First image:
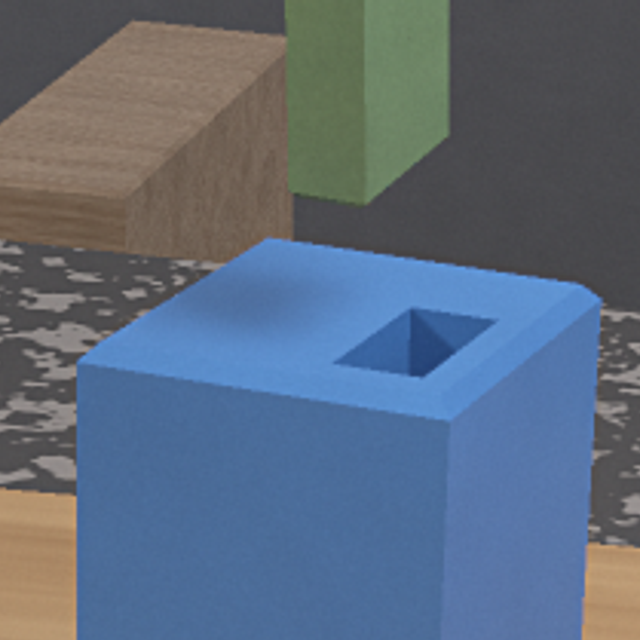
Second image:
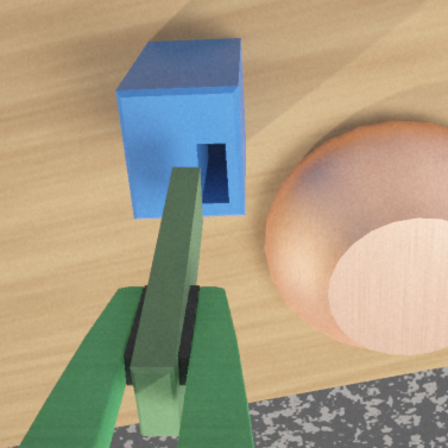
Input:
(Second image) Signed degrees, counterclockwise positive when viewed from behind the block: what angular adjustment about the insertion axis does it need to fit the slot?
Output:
+2

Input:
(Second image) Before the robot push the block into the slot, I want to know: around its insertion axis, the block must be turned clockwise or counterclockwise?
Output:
Counterclockwise

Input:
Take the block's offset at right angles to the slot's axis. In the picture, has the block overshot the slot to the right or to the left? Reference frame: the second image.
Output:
It has overshot to the left.

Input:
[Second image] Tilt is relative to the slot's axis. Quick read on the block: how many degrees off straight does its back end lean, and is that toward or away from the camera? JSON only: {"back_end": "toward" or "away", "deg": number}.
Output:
{"back_end": "away", "deg": 6}

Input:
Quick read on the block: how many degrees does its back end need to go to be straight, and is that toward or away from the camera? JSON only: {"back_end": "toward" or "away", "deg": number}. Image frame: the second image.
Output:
{"back_end": "toward", "deg": 6}

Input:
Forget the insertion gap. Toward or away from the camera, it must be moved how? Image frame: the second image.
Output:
Away from the camera

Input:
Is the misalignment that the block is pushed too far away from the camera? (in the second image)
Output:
No
